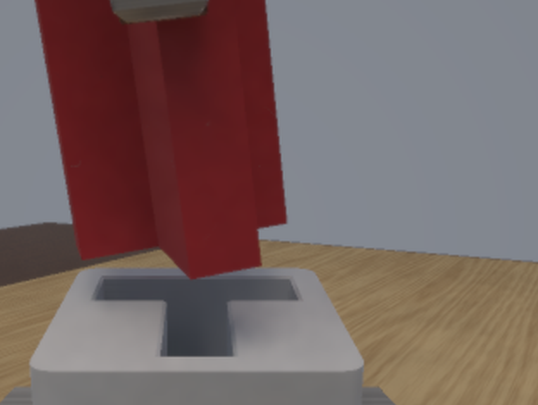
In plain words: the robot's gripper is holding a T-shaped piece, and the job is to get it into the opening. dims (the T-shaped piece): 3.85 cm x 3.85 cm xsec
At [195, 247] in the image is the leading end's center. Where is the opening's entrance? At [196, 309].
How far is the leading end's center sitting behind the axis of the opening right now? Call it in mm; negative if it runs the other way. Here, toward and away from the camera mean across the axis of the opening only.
-2.8

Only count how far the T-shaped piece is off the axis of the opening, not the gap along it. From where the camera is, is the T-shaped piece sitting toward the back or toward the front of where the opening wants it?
front

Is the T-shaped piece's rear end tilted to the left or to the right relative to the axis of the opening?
Left

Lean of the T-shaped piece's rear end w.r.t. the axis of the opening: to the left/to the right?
Left

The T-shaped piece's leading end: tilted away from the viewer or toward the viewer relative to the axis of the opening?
Toward

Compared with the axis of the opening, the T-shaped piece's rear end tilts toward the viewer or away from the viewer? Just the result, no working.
Away

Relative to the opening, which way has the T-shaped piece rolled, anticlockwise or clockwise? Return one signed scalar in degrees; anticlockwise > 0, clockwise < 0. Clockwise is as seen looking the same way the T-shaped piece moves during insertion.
14.2

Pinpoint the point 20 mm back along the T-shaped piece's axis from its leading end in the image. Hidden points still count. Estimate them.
[180, 131]

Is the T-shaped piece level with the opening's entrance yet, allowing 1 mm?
No

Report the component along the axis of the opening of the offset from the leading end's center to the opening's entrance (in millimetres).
12.5

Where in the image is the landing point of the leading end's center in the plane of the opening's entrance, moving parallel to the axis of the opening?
[195, 315]
